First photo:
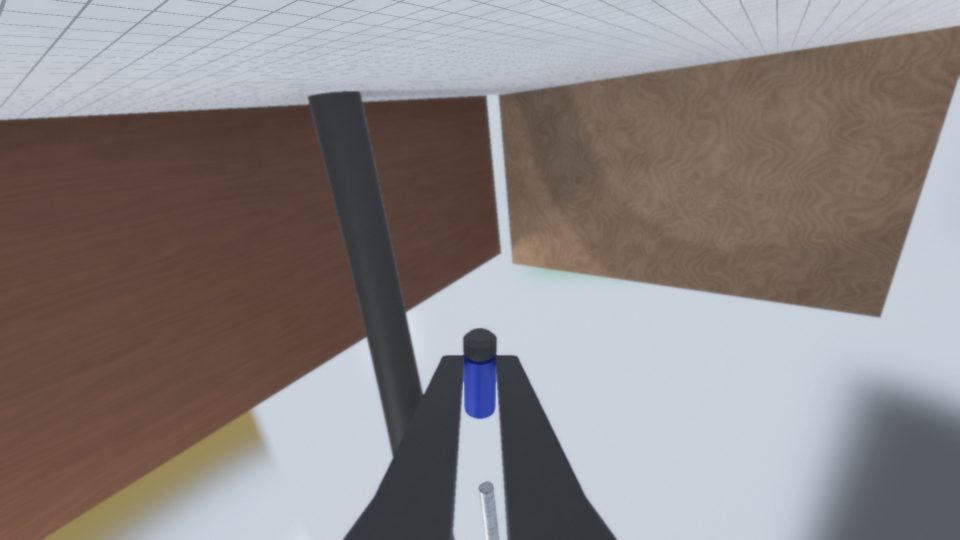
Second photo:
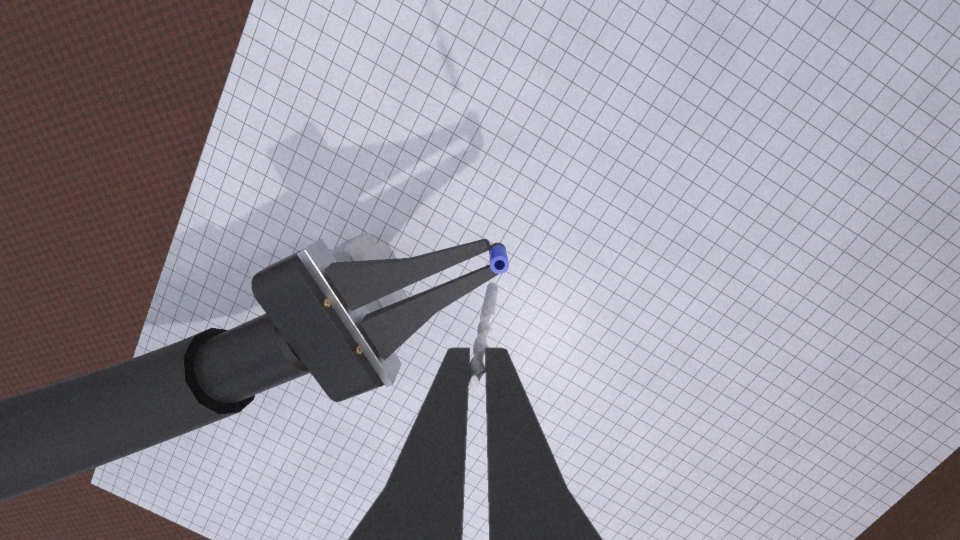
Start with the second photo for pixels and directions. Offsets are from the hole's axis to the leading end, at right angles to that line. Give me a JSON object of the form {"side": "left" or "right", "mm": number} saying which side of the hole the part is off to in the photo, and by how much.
{"side": "left", "mm": 4}

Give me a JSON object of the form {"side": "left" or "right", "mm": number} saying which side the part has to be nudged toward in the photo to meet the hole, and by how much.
{"side": "right", "mm": 4}

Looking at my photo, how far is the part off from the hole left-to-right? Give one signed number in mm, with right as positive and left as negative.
-4 mm

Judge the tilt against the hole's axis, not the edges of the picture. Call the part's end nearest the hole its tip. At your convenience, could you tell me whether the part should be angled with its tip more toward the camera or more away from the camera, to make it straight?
Toward

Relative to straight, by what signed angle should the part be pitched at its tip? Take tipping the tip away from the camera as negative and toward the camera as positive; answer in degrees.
+4°

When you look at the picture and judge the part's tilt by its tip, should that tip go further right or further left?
The tip should go further left.
